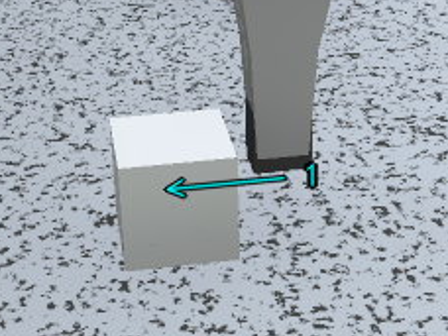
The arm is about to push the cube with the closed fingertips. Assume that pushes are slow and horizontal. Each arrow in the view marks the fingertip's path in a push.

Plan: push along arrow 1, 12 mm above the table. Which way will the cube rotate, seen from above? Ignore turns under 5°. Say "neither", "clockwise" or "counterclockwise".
counterclockwise
